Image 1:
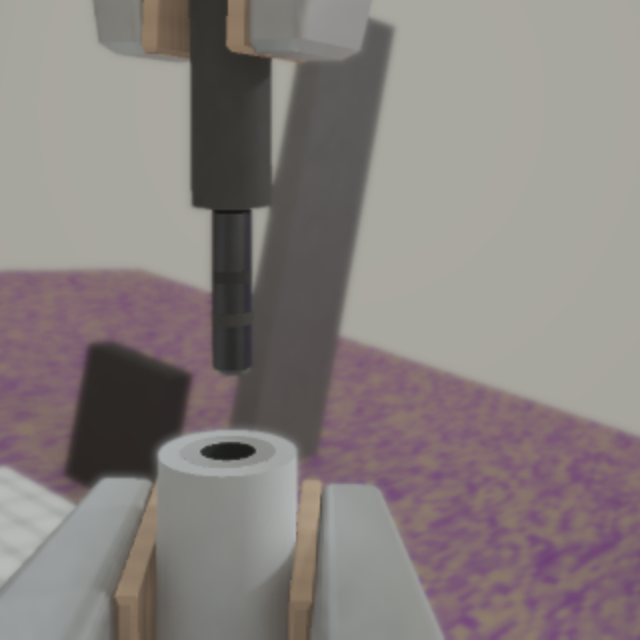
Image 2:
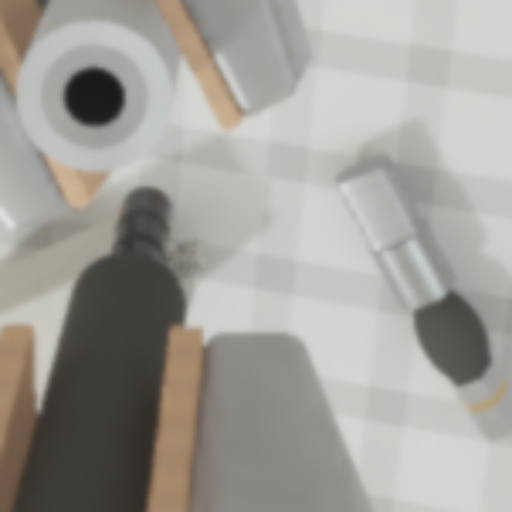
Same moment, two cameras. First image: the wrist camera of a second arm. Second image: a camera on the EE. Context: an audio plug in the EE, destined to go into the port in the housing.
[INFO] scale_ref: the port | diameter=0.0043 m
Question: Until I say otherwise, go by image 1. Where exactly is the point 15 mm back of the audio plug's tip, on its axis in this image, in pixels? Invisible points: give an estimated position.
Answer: x=231, y=193

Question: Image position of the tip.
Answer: x=232, y=371

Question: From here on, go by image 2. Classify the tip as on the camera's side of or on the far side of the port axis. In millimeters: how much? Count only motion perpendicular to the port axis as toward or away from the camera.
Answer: 4.8 mm to the far side

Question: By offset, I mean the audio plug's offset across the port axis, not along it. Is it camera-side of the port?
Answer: No.

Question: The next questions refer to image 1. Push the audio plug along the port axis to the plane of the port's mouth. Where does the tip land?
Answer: x=231, y=423

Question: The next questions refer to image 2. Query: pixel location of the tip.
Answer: x=147, y=208

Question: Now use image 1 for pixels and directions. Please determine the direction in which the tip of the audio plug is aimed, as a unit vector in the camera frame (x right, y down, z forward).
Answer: [0.00, 1.00, 0.02]

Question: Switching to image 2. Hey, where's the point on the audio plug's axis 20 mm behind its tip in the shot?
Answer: x=117, y=360

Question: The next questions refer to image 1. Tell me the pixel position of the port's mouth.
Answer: x=228, y=451

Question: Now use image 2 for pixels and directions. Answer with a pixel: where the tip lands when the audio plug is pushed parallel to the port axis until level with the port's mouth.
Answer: x=152, y=180

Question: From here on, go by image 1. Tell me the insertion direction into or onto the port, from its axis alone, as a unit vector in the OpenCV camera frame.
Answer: [-0.02, 1.00, -0.01]

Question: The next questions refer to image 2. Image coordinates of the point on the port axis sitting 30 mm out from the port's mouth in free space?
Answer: x=27, y=322

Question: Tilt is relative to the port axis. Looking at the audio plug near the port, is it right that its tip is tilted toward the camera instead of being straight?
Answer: No

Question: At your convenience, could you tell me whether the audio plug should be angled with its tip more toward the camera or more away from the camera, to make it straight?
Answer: Toward

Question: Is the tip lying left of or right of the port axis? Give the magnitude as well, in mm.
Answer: 5.2 mm right

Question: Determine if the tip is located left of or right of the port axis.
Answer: right

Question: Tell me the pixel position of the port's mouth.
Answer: x=94, y=96

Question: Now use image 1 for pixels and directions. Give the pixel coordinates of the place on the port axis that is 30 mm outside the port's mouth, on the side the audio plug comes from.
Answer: x=234, y=61
